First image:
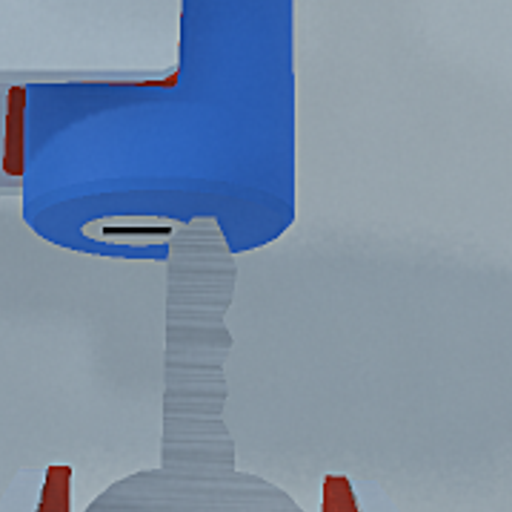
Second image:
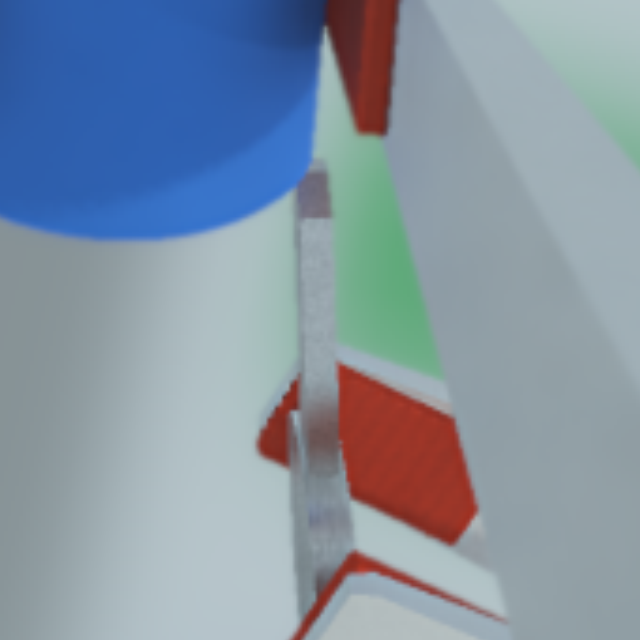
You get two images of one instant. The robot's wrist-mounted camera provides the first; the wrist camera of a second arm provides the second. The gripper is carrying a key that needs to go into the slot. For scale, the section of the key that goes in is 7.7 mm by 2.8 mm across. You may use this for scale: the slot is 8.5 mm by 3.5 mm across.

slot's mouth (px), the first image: [136, 230]
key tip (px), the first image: [203, 221]
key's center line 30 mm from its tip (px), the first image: [196, 486]
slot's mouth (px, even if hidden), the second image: [93, 156]
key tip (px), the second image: [310, 164]
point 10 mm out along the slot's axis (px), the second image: [87, 262]
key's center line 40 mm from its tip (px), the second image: [323, 557]
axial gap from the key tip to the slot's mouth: 4.2 mm
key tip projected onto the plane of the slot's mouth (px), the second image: [314, 121]
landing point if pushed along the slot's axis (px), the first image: [204, 184]

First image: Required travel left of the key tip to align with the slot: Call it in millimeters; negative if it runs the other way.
+7.9

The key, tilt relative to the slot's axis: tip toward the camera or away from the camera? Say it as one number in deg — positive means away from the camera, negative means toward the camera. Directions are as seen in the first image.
+6

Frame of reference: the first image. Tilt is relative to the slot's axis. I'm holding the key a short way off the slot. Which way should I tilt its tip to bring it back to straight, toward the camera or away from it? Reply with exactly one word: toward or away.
toward

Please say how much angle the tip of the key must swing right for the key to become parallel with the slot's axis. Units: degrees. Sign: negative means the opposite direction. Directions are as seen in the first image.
-1

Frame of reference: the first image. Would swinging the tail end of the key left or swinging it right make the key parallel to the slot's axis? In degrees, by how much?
right, 1°

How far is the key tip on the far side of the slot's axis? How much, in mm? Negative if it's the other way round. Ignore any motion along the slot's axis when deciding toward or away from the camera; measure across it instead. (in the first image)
-18.7

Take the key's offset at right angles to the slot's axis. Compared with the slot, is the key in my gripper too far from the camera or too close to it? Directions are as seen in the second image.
It's too far from the camera.

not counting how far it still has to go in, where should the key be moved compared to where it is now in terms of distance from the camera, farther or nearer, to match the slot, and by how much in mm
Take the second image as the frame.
nearer, 9.2 mm
